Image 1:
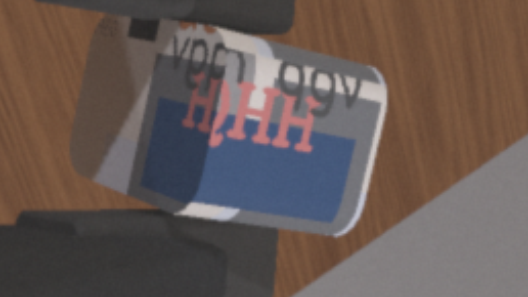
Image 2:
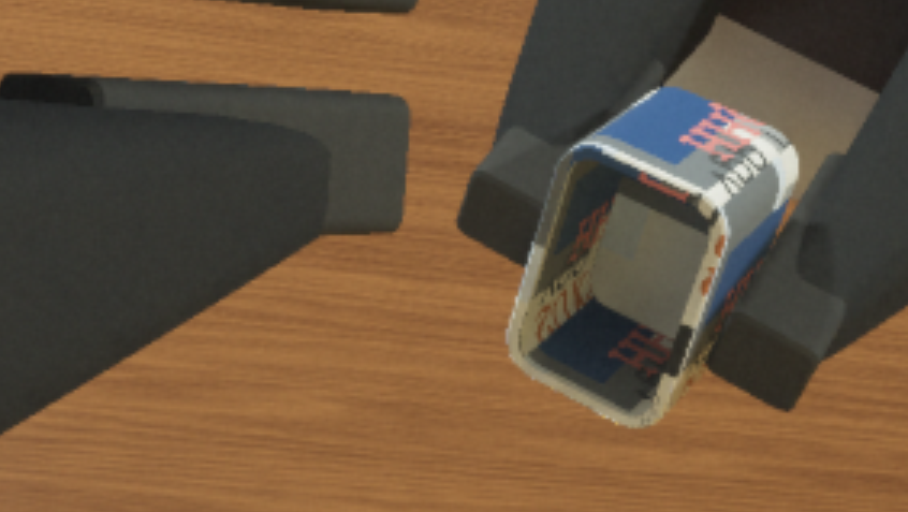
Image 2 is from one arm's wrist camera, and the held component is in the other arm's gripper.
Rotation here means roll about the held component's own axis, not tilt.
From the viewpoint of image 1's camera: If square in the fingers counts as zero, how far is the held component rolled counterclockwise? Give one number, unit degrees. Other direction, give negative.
-6.7
